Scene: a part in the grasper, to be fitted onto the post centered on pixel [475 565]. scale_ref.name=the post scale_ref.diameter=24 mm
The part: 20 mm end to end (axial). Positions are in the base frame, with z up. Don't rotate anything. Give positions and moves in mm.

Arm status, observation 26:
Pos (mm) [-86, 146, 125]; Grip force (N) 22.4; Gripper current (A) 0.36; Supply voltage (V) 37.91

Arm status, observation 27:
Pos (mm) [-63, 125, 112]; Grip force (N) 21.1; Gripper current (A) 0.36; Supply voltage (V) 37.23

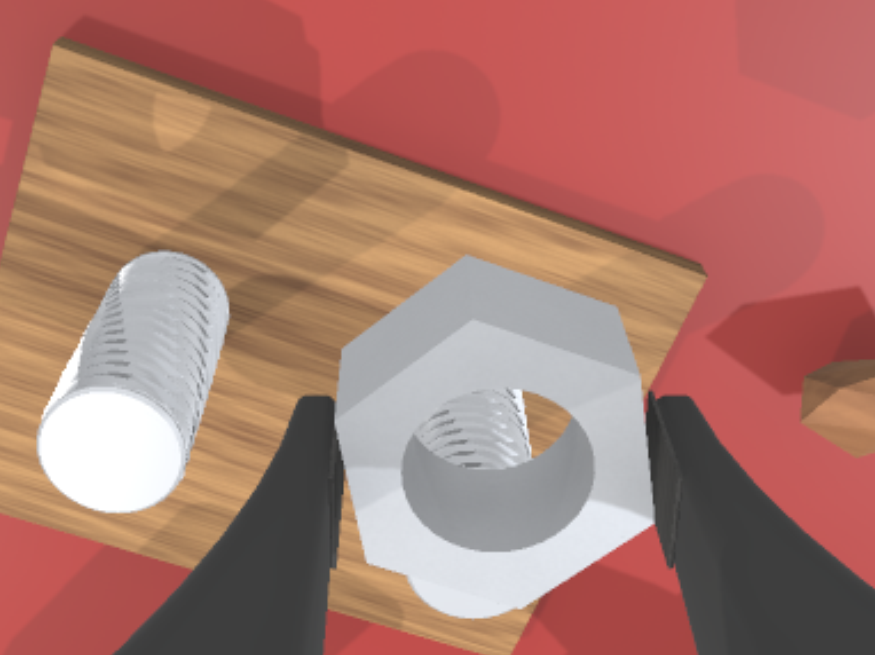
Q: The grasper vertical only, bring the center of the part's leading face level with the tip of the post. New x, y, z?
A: [-63, 125, 102]
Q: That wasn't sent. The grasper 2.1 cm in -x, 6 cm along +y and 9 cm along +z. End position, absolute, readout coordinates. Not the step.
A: [-84, 185, 202]
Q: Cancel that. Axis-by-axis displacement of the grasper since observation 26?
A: [23, -21, -13]
